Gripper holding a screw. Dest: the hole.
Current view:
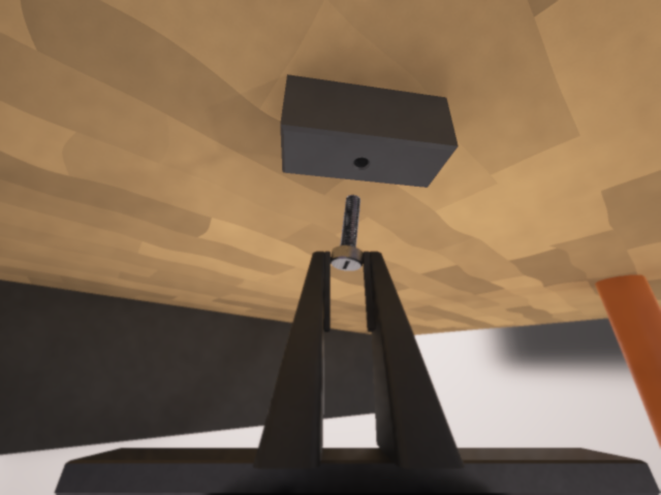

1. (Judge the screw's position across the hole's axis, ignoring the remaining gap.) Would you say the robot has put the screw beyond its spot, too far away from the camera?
No
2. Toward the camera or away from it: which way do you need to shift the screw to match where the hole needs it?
Away
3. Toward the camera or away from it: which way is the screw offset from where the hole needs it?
Toward
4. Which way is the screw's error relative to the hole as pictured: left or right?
Left
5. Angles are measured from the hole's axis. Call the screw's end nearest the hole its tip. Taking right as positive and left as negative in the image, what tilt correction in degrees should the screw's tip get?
-5.8°
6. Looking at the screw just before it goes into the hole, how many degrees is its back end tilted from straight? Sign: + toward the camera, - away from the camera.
+2.8°
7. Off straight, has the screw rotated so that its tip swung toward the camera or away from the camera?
Away from the camera
